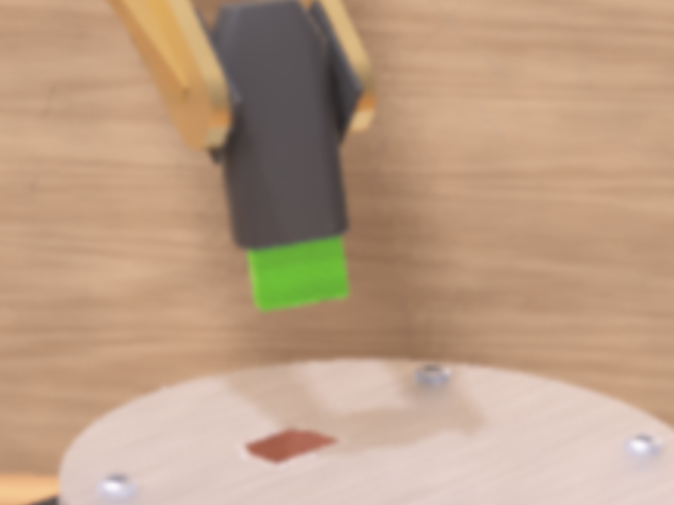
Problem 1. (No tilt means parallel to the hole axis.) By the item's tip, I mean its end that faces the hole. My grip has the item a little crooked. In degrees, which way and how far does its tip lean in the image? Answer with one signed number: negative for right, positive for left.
-8°

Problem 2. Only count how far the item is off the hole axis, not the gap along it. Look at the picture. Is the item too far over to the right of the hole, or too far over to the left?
right

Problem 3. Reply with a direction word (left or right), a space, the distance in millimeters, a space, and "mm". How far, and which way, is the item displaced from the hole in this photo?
right 1.5 mm

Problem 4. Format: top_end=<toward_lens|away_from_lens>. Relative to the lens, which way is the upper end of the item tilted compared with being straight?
top_end=away_from_lens

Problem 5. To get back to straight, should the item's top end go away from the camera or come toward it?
Toward

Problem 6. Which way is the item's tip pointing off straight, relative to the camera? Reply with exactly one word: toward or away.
toward
